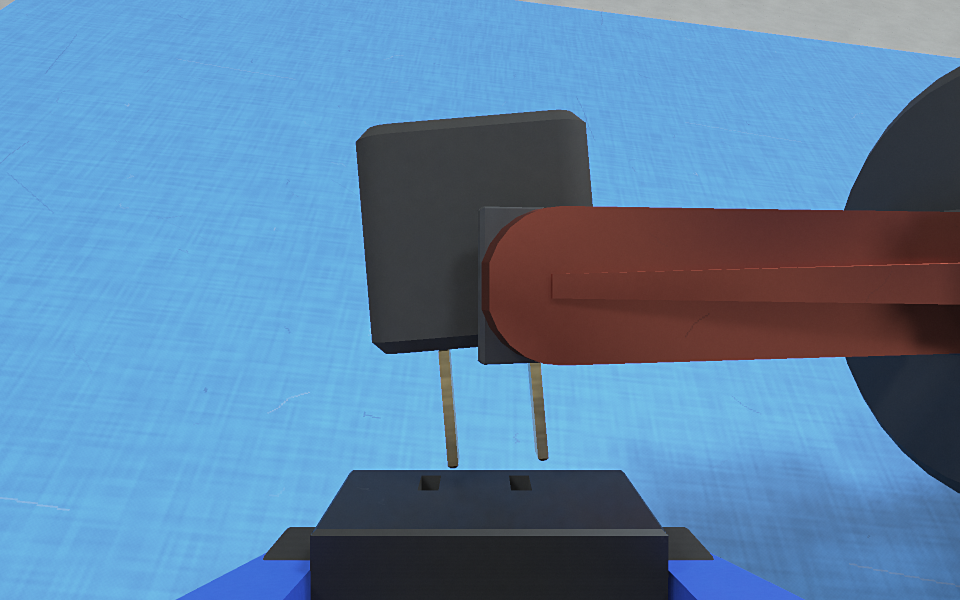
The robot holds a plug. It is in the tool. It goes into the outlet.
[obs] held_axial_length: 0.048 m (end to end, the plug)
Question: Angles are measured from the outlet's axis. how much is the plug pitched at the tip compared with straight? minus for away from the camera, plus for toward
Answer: +3°
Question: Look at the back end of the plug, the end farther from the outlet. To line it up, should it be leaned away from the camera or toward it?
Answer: Toward it
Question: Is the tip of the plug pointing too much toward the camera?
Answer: Yes
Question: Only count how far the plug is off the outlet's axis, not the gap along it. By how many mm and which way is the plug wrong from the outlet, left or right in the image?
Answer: 3.3 mm right
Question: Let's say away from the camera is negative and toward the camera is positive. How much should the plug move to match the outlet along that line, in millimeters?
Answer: +2.9 mm
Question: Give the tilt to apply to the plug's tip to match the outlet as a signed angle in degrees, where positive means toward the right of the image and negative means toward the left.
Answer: -5°
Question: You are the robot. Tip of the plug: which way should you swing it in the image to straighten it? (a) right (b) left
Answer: b
